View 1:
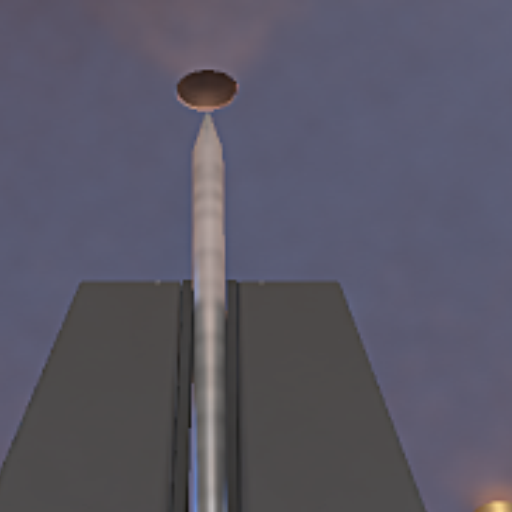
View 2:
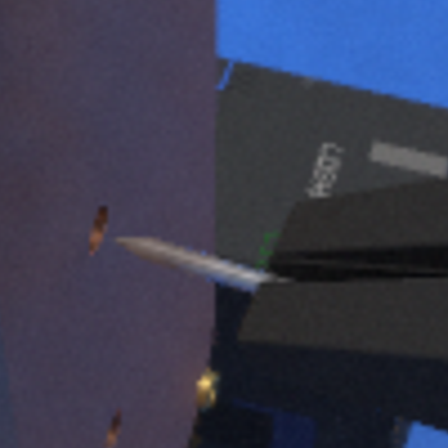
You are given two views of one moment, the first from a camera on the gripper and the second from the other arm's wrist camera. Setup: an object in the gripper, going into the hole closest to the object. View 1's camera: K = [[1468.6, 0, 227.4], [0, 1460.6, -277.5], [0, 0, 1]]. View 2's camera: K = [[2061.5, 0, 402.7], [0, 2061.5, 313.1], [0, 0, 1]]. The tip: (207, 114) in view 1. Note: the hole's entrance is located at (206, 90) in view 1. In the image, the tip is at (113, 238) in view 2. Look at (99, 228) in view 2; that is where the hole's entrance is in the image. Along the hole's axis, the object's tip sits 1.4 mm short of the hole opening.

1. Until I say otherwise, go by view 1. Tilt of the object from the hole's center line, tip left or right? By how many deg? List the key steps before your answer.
Tip at (207, 114)
20 mm back along its center line: (209, 376)
If it were straight, that would be at (215, 369)
The difference has a component of 5.5 px left
At about 15.7 px/mm, that's 5.5 / 15.7 = 0.4 mm
Its tail end leans asin(0.4 / 20) = 1° that way, so its tip points right
So: Right, 1°
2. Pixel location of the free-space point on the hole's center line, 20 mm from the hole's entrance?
(214, 340)
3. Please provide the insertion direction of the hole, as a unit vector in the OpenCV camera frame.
[-0.04, -0.60, 0.80]
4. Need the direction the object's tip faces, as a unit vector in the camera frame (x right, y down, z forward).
[-0.02, -0.63, 0.77]
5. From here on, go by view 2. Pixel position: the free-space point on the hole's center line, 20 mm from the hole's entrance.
(305, 282)
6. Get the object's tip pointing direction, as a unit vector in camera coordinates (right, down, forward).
[-0.95, -0.29, 0.07]
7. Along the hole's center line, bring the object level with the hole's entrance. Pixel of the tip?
(99, 234)
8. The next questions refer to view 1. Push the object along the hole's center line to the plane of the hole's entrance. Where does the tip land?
(207, 99)
